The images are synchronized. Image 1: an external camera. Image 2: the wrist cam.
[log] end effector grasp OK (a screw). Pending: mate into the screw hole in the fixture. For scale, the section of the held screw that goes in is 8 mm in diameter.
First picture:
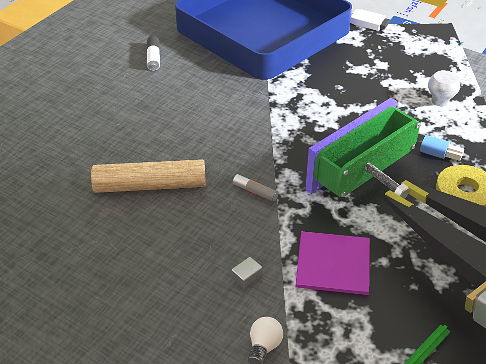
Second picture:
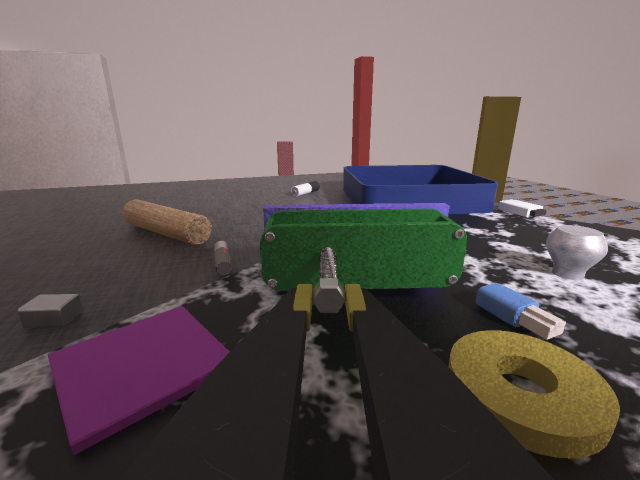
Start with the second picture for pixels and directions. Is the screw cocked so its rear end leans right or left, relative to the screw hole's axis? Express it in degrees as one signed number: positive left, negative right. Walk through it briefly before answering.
Tip at [327, 254]
30 mm back along its center line: [328, 281]
If it were straight, that would be at [331, 279]
The difference has a component of 3.5 px left
At about 2.26 px/mm, that's 3.5 / 2.26 = 1.5 mm
Its rear end leans asin(1.5 / 30) = 3° that way, so its tip points right
Answer: 3

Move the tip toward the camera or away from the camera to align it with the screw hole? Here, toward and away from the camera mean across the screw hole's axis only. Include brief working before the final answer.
The second picture: tip at [327, 254], screw hole at [328, 258]
The first picture: tip at [367, 165], screw hole at [366, 168]
Let g be the gap along the axis, d the offset away from the second picture's camera, and s the offset to the right in the second picture
s ≈ 0.3 mm
In the second picture it looks -2.5 mm out along the axis: 0.4 g + 0.92 d = -2.5
In the first picture it looks -0.7 mm out along the axis: 0.9 g + 0.36 d + 0.24 s = -0.7
Solving: g = 0.3 mm, d = -2.8 mm
Answer: away

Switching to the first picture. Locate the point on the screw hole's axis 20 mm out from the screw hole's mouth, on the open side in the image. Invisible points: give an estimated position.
[383, 179]

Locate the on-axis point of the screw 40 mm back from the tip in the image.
[400, 190]

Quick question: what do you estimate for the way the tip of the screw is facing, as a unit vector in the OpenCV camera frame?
[-0.63, -0.56, 0.55]

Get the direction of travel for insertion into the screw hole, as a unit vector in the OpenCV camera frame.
[-0.66, -0.52, 0.54]

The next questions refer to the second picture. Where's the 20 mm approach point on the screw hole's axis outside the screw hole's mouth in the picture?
[330, 275]

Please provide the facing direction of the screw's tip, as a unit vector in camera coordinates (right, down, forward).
[0.01, -0.37, 0.93]

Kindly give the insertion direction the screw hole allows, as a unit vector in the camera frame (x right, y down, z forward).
[-0.04, -0.34, 0.94]

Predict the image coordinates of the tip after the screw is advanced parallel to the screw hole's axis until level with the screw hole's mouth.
[327, 253]

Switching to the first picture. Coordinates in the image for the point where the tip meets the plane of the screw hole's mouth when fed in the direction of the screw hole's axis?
[366, 165]

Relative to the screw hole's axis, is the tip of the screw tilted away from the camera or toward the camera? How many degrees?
away, 1°
